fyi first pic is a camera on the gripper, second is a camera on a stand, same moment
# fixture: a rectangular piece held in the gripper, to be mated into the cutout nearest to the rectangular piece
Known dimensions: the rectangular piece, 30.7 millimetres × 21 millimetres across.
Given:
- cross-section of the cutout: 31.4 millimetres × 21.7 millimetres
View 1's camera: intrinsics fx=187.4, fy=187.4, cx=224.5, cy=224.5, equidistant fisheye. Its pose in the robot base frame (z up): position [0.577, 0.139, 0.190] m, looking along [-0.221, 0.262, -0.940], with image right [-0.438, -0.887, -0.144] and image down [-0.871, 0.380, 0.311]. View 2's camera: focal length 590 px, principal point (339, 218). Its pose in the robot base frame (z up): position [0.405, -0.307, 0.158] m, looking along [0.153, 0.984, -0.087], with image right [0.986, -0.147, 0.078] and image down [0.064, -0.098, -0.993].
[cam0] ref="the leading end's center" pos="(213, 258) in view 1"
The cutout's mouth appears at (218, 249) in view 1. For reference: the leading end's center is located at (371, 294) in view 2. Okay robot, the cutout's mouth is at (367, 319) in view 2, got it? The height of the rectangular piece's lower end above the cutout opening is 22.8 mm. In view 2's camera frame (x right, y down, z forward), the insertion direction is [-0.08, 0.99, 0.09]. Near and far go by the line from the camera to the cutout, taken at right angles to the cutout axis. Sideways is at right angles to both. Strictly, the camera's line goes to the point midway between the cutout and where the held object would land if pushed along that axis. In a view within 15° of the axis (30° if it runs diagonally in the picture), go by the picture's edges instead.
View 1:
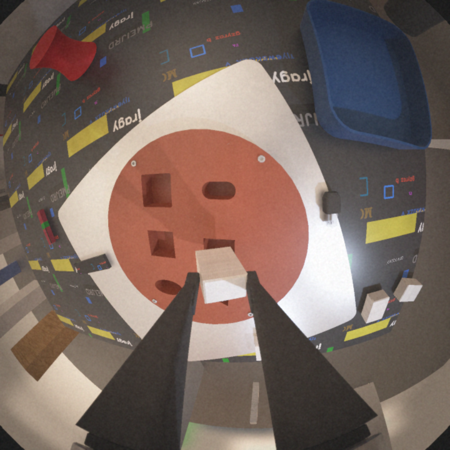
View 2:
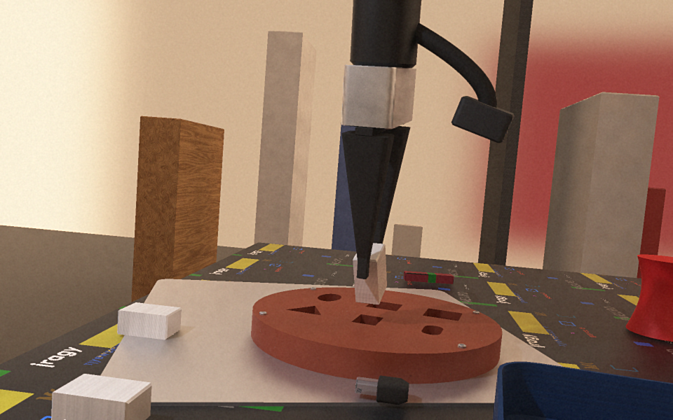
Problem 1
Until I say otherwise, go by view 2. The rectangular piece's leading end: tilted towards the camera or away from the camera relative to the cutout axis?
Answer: Away

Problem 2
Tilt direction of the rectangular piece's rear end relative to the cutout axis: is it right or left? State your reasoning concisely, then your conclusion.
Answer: Leading end at (371, 294)
30 mm back along its center line: (370, 266)
If it were straight, that would be at (374, 261)
The difference has a component of 4.0 px left
At about 1.14 px/mm, that's 4.0 / 1.14 = 3.5 mm
Its rear end leans asin(3.5 / 30) = 7° that way, so its leading end points right
Final answer: Left

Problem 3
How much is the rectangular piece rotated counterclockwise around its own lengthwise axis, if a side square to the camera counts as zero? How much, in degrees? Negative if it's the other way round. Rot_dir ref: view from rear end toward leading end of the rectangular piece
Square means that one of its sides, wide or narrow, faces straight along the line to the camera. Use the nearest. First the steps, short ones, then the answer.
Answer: Across its leading end, its midline runs from (361, 293) to (381, 295)
Square to the camera, that would run from (361, 295) to (382, 294)
So it's rolled about 16° clockwise
Final answer: -16

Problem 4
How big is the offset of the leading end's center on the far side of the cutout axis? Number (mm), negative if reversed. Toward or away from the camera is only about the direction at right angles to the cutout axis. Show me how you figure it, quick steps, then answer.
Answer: View 2: leading end at (371, 294), cutout at (367, 319)
View 1: leading end at (213, 258), cutout at (218, 249)
Let g be the gap along the axis, d the offset away from view 2's camera, and s the offset to the right in view 2
s ≈ 1.5 mm
In view 2 it looks 22.3 mm out along the axis: 0.97 g + 0.25 d = 22.3
In view 1 it looks -1.5 mm across the axis (right is positive): -0.83 d - 0.56 s = -1.5
Solving: g = 22.8 mm, d = 0.8 mm
Final answer: 0.8

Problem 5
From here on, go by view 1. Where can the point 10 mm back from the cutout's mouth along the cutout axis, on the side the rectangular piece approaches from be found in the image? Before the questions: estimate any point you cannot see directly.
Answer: (217, 253)

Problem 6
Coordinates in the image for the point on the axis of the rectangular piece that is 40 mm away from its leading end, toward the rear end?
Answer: (224, 285)

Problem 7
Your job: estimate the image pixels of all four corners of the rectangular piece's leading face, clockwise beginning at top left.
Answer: (196, 251), (228, 247), (228, 265), (198, 269)

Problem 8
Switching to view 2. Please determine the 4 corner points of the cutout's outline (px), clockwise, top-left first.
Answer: (351, 321), (361, 314), (383, 317), (375, 325)

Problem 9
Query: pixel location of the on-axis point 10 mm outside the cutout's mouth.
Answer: (368, 308)

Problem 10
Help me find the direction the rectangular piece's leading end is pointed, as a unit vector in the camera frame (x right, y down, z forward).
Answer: [0.07, 0.90, 0.44]

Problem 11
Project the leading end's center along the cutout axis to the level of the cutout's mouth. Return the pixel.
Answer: (369, 319)

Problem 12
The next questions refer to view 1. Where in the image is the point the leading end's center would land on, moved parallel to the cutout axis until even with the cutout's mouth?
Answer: (217, 247)
